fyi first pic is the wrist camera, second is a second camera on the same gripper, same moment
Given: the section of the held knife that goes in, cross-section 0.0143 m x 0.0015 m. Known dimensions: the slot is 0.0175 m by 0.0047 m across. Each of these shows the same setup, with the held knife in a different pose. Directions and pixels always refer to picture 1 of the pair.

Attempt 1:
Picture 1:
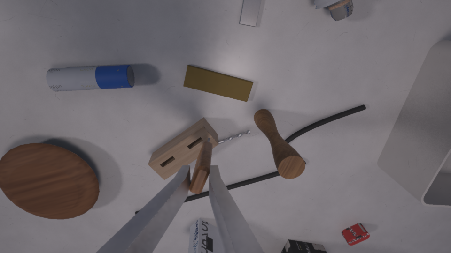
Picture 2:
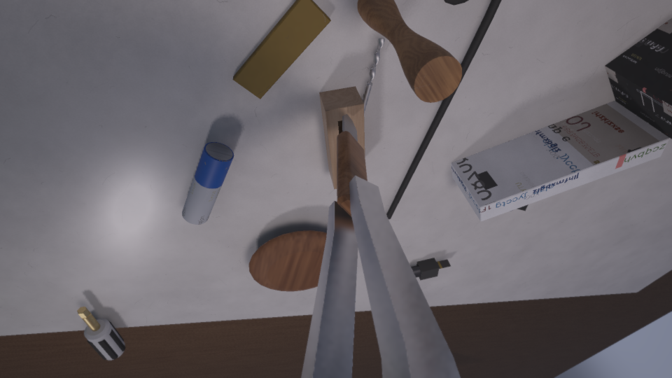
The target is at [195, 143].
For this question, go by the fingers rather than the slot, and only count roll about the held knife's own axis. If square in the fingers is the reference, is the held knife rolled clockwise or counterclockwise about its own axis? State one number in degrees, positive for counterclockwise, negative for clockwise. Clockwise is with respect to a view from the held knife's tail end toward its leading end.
-22
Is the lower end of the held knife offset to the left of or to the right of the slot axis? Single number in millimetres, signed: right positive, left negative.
12.0
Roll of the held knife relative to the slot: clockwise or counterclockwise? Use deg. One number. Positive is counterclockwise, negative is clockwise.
32

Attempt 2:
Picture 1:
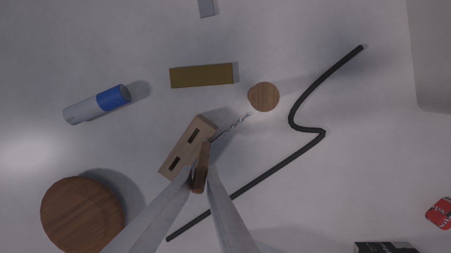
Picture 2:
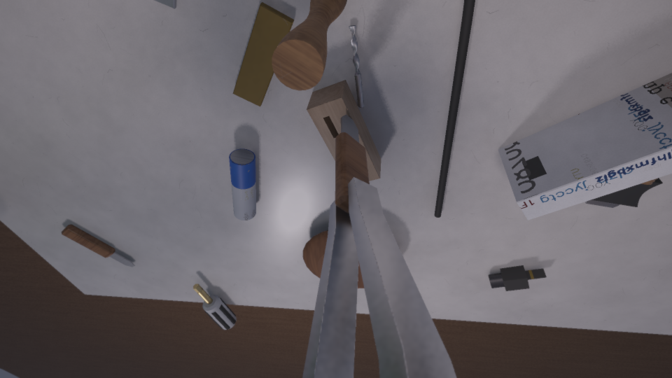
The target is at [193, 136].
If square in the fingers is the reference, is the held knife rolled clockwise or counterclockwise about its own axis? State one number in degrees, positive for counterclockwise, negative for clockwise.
-11
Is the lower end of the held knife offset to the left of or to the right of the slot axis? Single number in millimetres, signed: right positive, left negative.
13.7
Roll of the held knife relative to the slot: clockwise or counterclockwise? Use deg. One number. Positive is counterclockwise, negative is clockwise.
23

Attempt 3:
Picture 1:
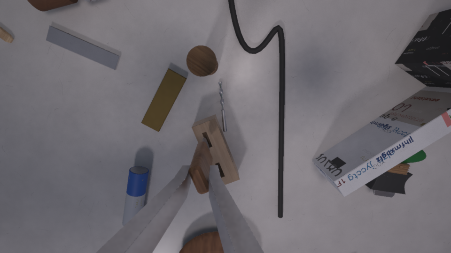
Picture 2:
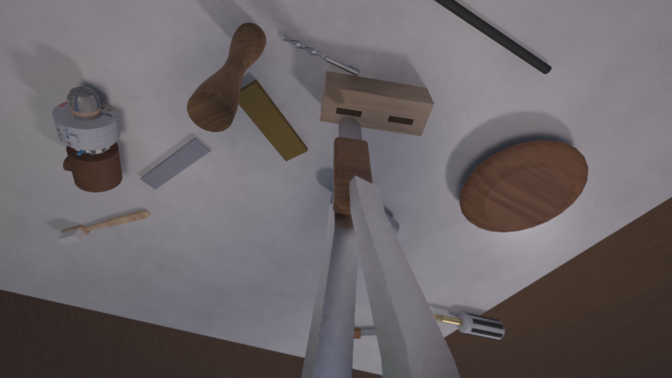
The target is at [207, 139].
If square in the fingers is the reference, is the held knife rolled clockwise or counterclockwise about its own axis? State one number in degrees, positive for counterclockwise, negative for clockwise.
21
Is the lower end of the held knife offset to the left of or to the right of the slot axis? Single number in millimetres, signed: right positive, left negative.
0.1
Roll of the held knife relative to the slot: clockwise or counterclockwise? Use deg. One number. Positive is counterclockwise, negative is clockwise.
0

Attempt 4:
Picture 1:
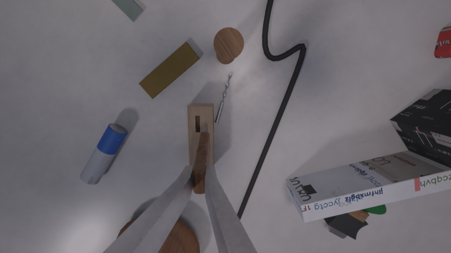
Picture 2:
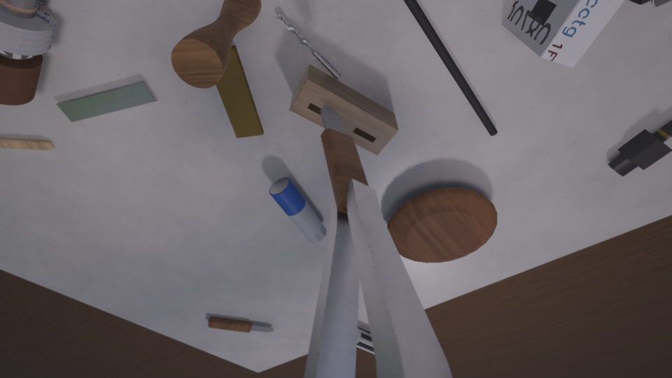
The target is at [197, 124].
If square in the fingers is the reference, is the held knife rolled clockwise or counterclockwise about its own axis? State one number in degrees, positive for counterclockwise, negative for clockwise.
0
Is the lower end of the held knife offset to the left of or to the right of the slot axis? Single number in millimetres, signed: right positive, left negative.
10.3
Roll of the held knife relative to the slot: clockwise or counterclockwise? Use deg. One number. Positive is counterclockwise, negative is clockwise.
0

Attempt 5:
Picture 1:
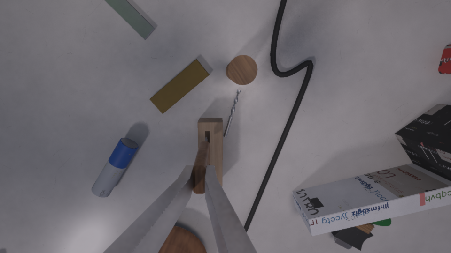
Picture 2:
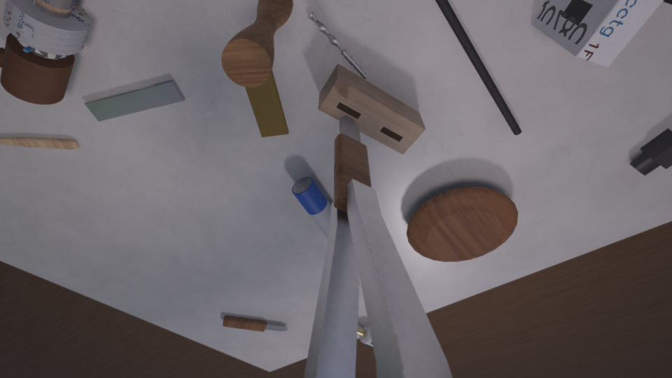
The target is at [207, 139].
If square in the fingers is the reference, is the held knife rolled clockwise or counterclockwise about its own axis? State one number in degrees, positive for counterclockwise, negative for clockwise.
0
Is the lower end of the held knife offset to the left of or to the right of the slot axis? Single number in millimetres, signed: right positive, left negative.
0.0
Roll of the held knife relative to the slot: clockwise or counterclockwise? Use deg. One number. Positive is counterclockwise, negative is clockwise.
0
